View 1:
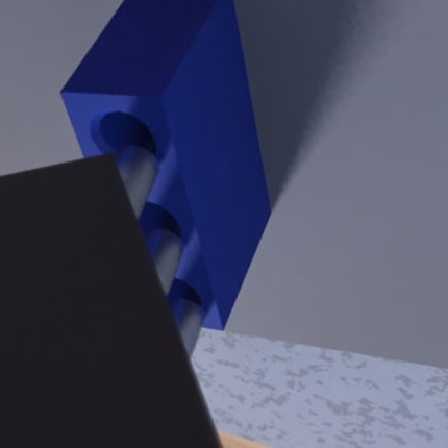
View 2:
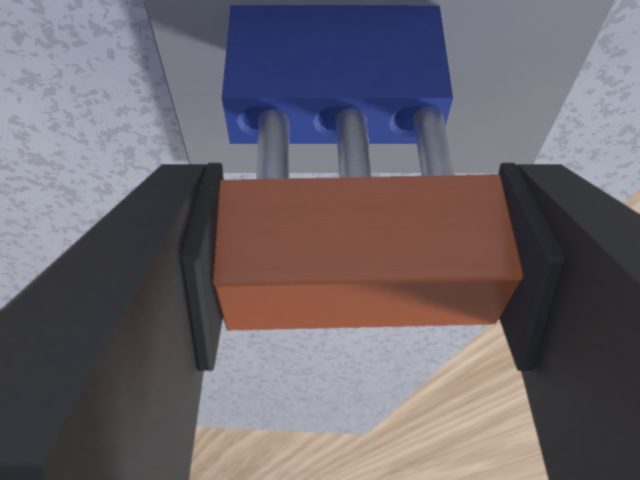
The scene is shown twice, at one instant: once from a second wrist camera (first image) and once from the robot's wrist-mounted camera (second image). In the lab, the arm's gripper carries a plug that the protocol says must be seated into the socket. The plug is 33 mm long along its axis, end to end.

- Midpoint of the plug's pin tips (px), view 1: [164, 243]
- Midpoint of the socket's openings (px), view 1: [150, 224]
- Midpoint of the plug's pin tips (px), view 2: [351, 119]
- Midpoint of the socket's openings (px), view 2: [336, 122]
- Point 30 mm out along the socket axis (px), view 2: [340, 294]
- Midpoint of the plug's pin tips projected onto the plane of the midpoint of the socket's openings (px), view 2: [350, 116]
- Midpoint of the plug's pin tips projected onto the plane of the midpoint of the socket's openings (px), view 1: [166, 240]

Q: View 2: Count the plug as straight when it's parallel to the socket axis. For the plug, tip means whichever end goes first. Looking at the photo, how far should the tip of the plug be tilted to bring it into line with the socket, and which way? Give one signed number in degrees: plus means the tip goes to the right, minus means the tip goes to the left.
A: 2°

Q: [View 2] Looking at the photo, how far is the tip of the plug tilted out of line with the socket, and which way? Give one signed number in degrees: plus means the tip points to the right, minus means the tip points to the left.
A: -2°

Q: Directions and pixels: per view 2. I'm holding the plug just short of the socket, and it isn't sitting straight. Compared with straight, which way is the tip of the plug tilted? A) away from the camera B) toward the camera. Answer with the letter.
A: A

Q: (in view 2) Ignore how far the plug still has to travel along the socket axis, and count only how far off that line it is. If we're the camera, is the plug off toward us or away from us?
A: toward us

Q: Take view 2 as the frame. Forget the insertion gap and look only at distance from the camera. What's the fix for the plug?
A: Move it away from the camera.

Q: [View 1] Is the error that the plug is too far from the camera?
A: Yes

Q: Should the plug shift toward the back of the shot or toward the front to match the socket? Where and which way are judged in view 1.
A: Toward the front
